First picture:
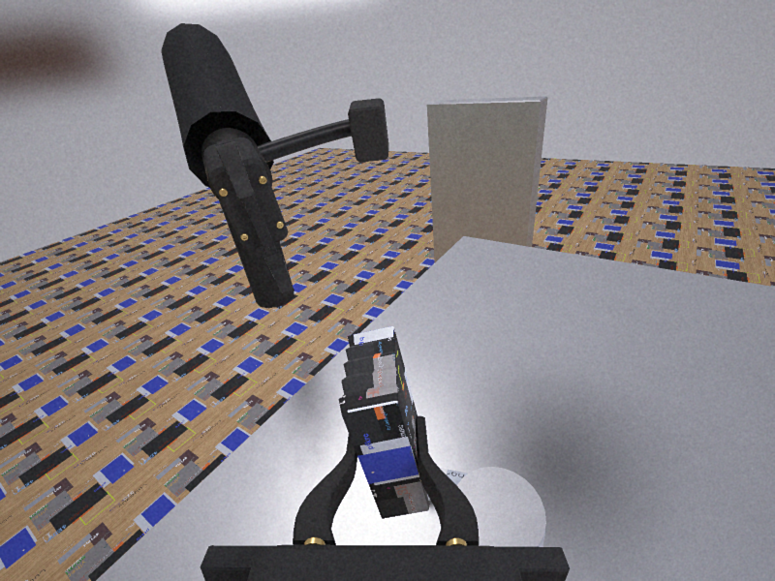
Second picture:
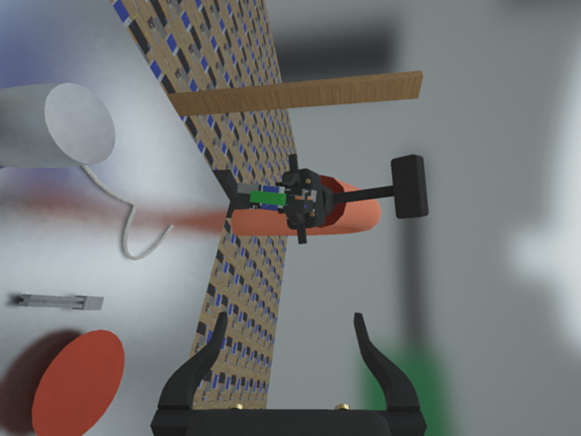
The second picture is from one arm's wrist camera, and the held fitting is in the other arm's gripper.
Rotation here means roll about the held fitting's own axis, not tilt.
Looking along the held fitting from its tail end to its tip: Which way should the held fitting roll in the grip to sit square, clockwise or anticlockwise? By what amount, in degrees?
13 degrees clockwise
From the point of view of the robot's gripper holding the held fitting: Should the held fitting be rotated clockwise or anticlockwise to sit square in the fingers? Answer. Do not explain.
Clockwise
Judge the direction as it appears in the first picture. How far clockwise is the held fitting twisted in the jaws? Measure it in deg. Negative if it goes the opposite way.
-13
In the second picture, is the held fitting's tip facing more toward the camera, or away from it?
Toward
